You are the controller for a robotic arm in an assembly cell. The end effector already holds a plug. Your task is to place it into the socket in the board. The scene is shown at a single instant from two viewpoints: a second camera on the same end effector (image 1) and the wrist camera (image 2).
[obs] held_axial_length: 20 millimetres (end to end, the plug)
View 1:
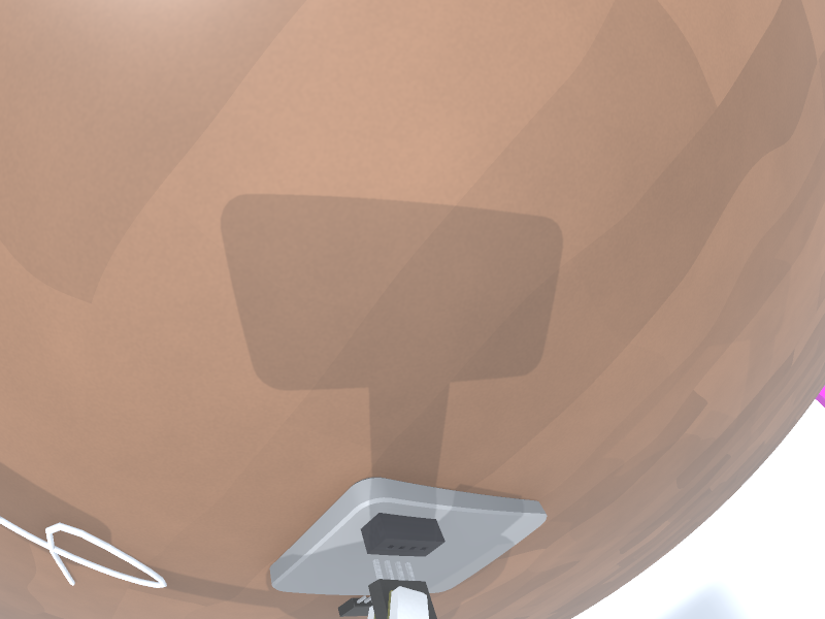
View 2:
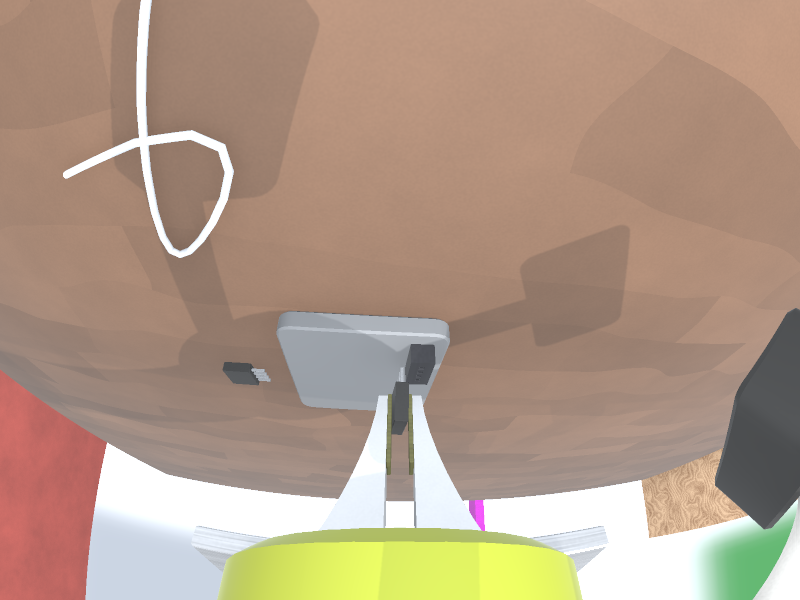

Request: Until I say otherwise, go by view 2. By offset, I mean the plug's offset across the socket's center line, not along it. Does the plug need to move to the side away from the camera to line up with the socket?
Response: Yes
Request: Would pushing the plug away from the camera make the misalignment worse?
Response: No
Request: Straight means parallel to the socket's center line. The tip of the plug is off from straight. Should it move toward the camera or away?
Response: toward
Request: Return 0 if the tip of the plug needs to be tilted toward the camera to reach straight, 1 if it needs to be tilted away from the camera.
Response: 0
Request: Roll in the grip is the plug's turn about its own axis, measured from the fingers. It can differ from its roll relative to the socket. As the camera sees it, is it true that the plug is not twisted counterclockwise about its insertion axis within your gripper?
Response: Yes
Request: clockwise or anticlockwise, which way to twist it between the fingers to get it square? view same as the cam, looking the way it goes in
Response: anticlockwise
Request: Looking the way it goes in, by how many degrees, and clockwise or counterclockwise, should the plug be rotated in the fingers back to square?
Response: It should be rotated 7.5° counterclockwise back to square.
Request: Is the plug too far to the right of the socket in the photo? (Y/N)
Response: N
